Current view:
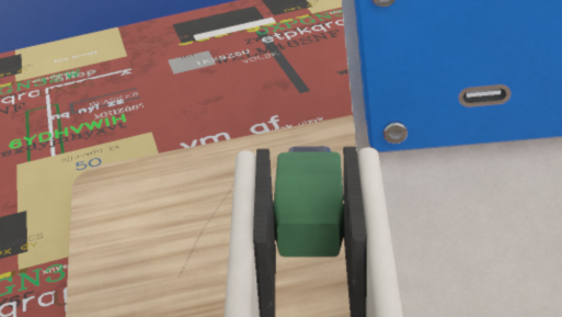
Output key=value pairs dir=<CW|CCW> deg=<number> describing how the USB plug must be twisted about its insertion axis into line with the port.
dir=CCW deg=4.4
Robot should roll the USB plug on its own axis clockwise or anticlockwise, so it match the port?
anticlockwise
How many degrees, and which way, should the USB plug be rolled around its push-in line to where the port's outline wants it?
4.4° counterclockwise.
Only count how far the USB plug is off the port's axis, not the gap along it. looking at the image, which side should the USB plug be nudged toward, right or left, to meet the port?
right
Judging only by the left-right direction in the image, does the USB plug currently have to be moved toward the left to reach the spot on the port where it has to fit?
No
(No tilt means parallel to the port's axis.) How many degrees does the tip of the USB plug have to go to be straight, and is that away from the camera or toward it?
5.0°, toward the camera
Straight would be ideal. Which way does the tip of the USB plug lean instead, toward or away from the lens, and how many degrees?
Away from the lens, 5.0°
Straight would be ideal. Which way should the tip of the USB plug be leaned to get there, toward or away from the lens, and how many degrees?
Toward the lens, 5.0°
